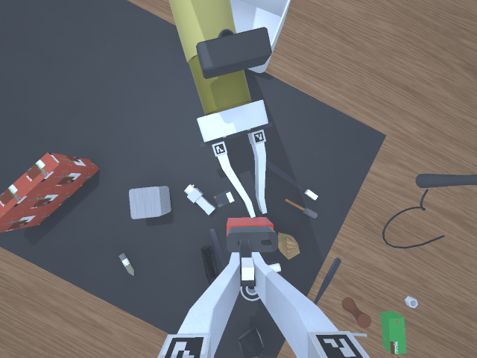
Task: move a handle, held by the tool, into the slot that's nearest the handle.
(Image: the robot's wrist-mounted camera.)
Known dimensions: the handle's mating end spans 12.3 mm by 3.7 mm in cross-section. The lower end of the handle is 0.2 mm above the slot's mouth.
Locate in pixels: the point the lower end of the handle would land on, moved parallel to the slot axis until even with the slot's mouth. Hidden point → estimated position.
x=244, y=239

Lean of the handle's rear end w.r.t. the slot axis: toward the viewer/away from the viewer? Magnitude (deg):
1° toward

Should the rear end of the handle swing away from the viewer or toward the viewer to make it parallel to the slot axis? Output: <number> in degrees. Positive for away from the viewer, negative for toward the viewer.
1

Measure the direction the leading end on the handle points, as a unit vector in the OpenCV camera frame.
[0.01, 0.05, 1.00]

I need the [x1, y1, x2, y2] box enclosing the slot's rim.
[237, 240, 248, 245]

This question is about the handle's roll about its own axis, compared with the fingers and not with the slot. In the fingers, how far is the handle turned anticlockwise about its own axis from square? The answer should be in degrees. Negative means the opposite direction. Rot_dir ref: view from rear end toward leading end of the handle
0

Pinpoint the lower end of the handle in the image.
x=244, y=240

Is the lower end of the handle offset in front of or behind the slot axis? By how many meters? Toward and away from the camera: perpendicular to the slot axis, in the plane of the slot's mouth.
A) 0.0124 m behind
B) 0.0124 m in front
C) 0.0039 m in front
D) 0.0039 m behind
C

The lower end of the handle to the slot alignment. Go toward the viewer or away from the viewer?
Away

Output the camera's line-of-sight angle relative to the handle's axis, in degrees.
14

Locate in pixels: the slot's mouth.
x=242, y=243

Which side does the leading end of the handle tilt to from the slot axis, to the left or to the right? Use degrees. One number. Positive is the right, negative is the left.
1
